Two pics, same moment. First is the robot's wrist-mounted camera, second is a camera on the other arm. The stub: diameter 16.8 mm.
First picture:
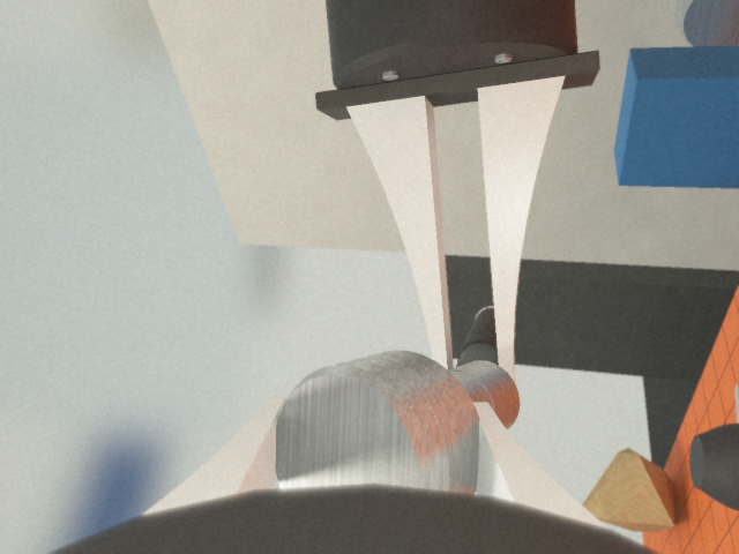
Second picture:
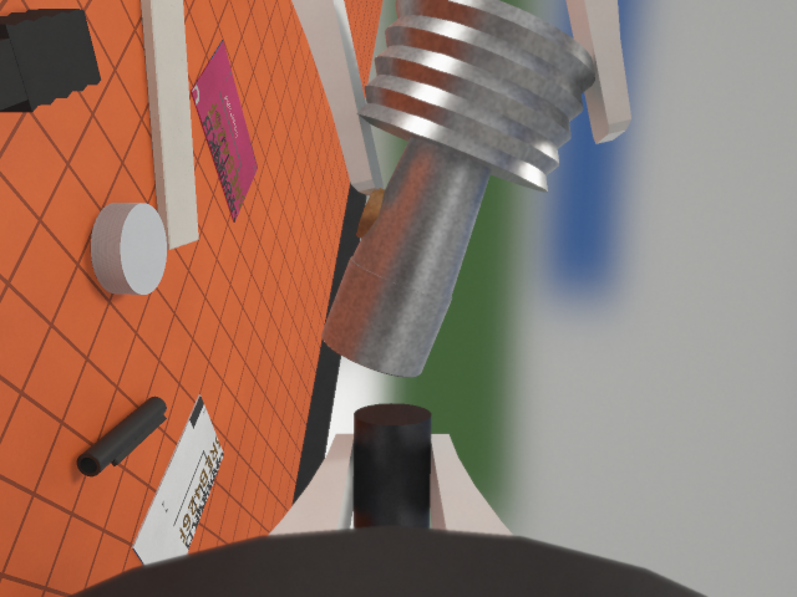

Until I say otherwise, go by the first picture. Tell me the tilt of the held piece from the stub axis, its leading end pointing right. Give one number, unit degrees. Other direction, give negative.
21

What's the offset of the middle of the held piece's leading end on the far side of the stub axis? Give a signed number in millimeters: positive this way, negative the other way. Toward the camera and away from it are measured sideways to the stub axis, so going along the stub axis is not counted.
-3.7

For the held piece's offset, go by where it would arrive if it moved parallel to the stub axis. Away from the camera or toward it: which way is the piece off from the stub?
toward
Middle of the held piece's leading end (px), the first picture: [484, 397]
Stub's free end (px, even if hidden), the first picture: [473, 392]
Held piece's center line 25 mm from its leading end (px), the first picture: [443, 417]
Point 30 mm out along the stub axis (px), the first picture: [463, 424]
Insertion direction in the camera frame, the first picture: [0.24, -0.10, 0.97]
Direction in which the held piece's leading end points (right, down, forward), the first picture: [0.57, -0.04, 0.82]
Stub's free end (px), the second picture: [392, 413]
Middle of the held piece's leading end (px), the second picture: [371, 353]
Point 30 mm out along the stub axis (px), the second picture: [394, 275]
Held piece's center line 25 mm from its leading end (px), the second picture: [415, 242]
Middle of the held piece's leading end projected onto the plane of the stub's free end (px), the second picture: [370, 416]
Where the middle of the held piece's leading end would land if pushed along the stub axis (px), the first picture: [487, 385]

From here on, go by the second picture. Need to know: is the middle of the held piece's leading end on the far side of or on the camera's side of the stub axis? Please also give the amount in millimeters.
2.3 mm to the camera's side
